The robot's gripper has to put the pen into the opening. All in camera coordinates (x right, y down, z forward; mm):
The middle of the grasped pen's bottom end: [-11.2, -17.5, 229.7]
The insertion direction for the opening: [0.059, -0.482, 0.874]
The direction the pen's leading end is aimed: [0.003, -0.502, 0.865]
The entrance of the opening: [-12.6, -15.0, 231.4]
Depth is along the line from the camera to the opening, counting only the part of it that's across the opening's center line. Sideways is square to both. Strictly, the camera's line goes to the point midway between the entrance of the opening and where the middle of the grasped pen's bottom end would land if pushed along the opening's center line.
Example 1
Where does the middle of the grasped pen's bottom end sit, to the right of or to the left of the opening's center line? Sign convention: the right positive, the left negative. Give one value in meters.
0.0007
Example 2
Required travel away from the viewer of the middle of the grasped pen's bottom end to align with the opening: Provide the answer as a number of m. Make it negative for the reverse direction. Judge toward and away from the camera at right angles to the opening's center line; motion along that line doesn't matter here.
0.0032
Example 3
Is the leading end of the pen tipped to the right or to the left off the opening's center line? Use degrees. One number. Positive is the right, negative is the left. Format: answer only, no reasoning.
-3.4
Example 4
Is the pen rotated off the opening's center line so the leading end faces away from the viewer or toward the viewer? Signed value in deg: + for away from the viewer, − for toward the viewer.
-0.4
